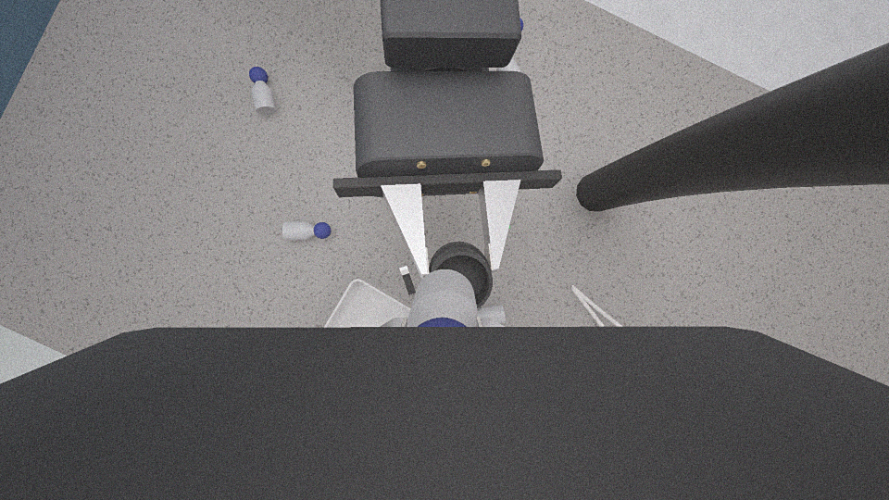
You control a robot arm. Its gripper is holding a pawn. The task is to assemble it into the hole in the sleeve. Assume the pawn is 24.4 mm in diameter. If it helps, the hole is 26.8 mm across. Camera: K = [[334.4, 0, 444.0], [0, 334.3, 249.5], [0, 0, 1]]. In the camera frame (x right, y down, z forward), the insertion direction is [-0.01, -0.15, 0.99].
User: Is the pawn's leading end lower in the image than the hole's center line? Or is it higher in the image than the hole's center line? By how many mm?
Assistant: 1 mm lower
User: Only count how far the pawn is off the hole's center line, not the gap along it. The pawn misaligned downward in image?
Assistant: Yes
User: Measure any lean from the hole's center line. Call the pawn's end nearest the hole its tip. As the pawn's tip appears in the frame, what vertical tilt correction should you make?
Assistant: Tip tilted down
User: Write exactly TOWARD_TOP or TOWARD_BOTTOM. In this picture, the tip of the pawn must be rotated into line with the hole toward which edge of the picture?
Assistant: TOWARD_BOTTOM
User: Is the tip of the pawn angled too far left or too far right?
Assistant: Too far right
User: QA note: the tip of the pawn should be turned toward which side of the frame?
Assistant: Left
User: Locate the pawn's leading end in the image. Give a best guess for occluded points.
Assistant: (444, 297)
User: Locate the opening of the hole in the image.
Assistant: (461, 282)
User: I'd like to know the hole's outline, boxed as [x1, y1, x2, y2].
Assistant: [433, 255, 489, 309]
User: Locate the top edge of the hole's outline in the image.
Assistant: (461, 255)
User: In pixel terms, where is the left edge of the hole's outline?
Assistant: (433, 282)
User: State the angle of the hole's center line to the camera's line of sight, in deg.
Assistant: 14.5
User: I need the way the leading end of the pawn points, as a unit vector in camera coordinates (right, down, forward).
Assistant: [0.02, -0.22, 0.97]
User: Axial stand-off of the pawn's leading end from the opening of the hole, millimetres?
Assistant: Hard to tell from nearly end-on: probably 9 to 26 mm. A side view would help.
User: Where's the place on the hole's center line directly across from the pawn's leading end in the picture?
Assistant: (464, 295)
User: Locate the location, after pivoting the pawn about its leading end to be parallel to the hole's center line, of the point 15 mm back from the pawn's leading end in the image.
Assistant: (445, 308)
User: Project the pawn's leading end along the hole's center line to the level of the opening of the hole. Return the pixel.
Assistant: (444, 284)
